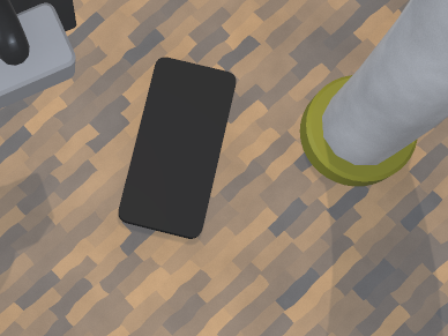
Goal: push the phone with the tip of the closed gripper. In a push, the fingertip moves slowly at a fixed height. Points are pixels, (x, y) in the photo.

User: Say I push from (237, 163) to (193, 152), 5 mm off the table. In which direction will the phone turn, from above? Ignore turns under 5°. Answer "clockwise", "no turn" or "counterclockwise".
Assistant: no turn
